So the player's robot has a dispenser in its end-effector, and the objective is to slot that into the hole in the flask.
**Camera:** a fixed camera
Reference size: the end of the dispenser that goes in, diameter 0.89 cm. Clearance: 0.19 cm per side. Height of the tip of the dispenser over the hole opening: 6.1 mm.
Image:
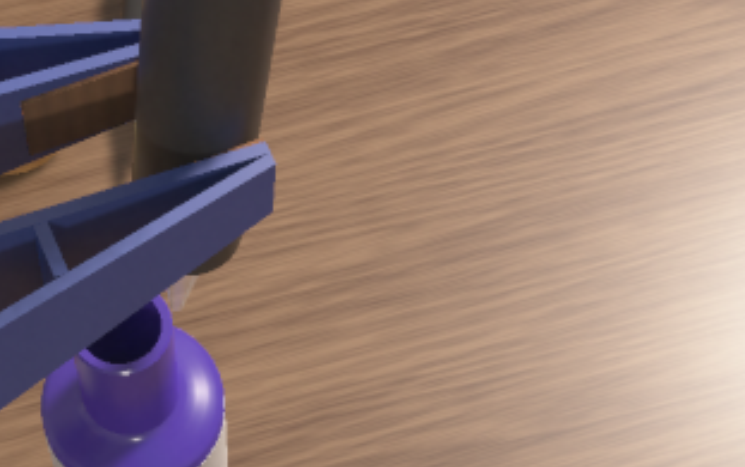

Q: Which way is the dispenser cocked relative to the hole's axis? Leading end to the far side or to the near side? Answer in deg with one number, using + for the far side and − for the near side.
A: 0
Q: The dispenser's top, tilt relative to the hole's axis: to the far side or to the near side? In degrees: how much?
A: 0°
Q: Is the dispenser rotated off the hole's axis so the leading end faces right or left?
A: Left
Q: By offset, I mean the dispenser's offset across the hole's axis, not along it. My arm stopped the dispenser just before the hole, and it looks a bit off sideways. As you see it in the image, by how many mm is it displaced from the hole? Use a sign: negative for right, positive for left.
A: -8.7 mm
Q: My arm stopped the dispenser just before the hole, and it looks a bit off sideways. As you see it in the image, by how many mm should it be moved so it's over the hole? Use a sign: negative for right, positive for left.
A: +8.7 mm
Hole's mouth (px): (120, 326)
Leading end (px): (176, 306)
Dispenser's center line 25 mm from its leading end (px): (186, 220)
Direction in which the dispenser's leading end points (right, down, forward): [-0.07, 0.52, 0.85]
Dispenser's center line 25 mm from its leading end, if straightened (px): (168, 223)
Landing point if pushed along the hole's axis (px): (178, 324)
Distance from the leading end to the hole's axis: 8.8 mm
